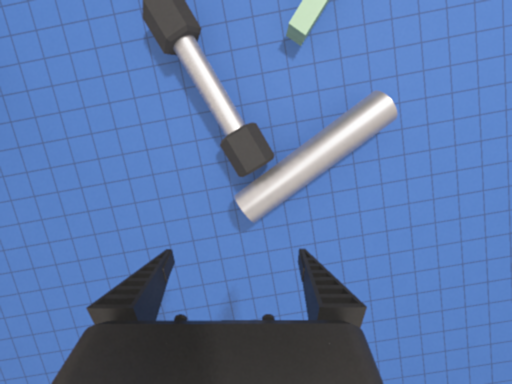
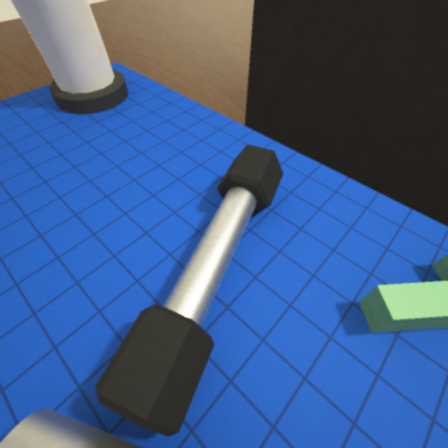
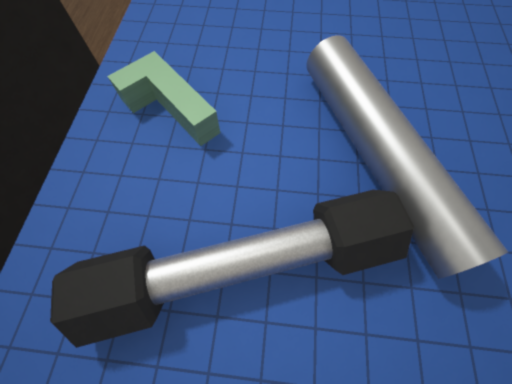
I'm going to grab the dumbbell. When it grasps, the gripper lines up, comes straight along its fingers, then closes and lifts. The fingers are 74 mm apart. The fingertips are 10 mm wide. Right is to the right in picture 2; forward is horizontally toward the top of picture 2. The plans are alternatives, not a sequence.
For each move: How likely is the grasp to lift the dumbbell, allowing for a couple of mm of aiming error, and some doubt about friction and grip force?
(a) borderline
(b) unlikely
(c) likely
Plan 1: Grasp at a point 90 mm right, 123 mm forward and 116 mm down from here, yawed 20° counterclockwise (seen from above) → b
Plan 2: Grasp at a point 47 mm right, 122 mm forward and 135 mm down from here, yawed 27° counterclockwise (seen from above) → b
